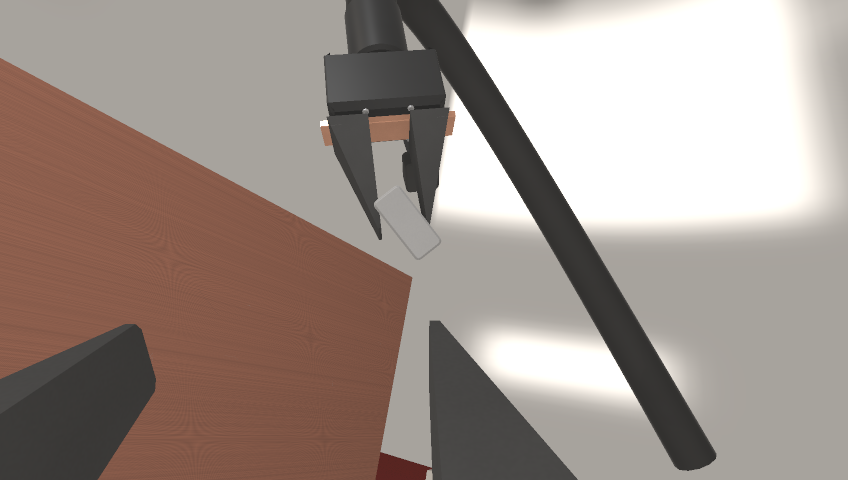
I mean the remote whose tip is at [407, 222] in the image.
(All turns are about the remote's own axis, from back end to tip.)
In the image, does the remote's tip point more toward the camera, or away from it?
Toward

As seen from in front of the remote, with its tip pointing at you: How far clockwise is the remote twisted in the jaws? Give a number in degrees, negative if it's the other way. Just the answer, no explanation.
-32

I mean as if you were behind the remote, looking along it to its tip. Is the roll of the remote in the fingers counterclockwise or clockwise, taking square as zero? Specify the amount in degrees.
Clockwise, 32 degrees

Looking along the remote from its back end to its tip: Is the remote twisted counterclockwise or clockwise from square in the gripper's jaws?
Clockwise
